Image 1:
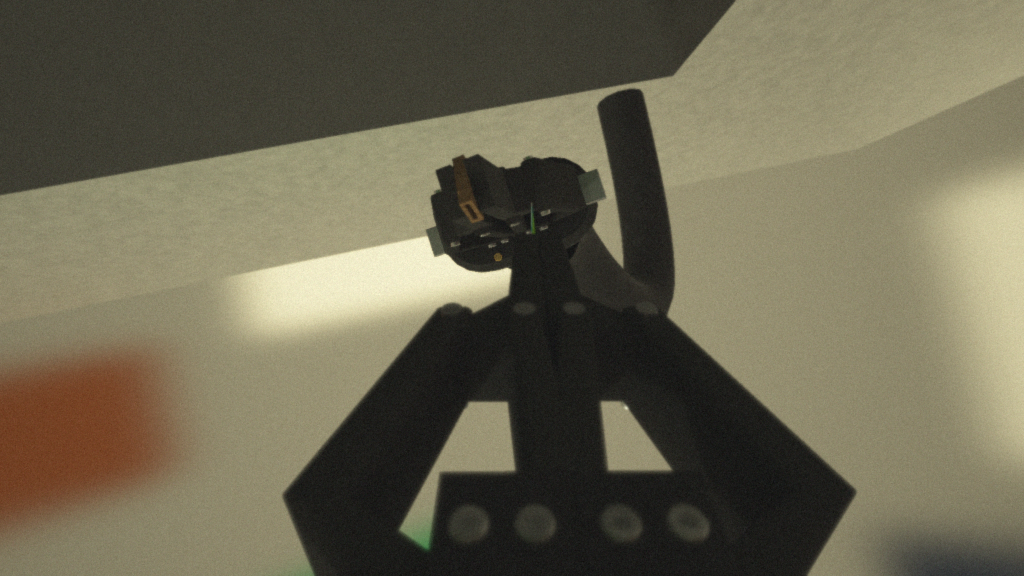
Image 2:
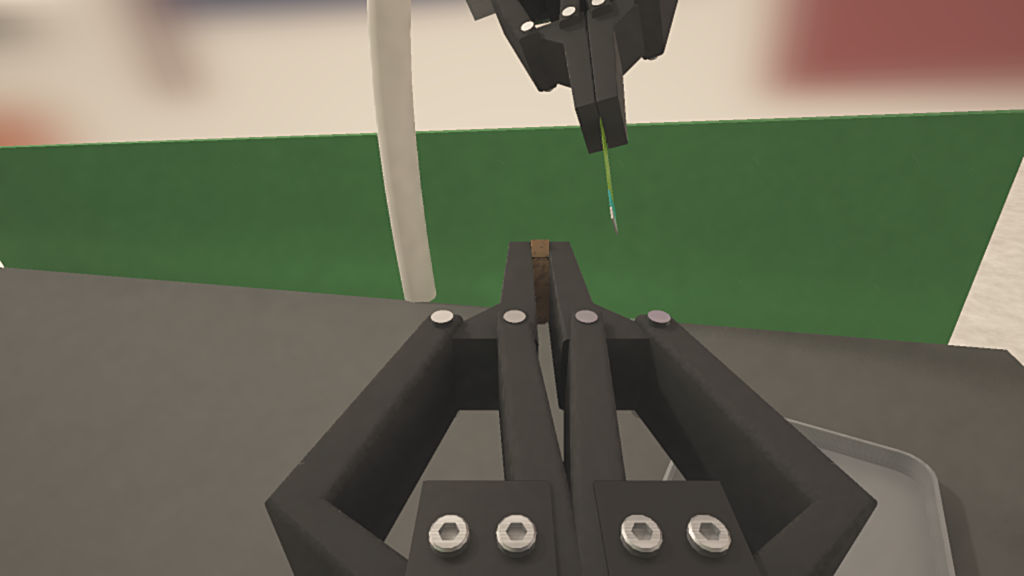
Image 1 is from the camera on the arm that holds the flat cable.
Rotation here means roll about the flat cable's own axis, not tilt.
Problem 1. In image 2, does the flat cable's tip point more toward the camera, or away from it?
toward

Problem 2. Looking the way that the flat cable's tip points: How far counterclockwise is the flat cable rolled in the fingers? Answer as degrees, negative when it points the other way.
0

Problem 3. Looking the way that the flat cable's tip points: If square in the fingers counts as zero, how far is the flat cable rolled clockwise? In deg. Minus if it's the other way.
0
